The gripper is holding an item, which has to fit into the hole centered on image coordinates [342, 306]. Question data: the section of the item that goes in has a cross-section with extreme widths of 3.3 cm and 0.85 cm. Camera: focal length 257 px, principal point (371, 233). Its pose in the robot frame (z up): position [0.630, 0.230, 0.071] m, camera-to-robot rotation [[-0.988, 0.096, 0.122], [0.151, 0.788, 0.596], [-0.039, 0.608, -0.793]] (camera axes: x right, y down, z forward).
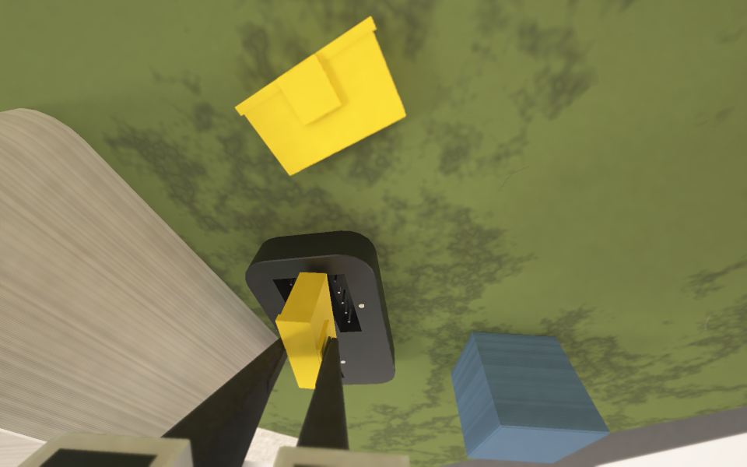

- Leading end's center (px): (320, 307)
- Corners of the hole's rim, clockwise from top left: (317, 276), (344, 273), (361, 331), (340, 332)
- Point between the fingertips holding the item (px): (310, 340)
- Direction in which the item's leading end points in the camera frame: [0.09, -0.56, 0.82]
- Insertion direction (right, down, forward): [0.04, -0.61, 0.79]
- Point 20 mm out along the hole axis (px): (333, 360)
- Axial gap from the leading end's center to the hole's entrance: 3.1 mm
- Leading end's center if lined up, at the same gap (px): (340, 313)
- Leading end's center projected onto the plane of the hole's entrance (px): (322, 299)
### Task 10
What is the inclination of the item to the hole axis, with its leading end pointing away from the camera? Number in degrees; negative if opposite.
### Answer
2.6
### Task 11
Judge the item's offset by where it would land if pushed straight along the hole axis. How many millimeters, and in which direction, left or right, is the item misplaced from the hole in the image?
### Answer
7.6 mm, left
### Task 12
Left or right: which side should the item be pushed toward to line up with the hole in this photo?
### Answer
right
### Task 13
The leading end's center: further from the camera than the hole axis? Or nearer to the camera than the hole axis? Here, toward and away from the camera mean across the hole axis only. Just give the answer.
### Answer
Nearer
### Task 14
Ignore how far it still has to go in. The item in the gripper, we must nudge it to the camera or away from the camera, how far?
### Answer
Away from the camera, 1.9 mm.
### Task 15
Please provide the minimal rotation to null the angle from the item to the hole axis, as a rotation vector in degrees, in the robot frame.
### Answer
[-4, -2, 0]
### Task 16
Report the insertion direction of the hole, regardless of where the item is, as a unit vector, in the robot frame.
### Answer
[0.00, 0.00, -1.00]
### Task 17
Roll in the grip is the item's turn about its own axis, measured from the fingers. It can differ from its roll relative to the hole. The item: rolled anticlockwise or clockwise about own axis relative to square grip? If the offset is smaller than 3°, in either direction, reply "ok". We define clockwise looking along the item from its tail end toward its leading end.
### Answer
Anticlockwise
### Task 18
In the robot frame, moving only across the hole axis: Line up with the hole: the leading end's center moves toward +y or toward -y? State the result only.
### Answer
+y
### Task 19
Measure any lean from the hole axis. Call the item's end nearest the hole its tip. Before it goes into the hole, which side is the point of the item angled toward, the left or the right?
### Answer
It's angled toward the right.
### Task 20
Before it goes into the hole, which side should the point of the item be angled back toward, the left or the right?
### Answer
It should be angled back toward the left.
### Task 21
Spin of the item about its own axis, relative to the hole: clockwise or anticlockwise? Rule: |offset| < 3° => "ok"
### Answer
Clockwise
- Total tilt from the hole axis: 4.3°
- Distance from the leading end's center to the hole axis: 7.8 mm
